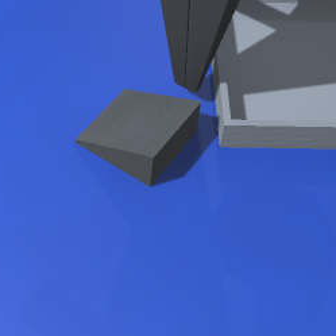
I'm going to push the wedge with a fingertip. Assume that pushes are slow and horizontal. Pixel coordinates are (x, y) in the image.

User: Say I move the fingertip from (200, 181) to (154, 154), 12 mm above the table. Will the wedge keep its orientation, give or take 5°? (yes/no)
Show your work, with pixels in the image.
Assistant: In the image, it goes mostly left.
The center of mass is at (147, 132).
The push's line passes below the center of mass.
Pushing left, below the center of mass, turns it clockwise.
Answer: no
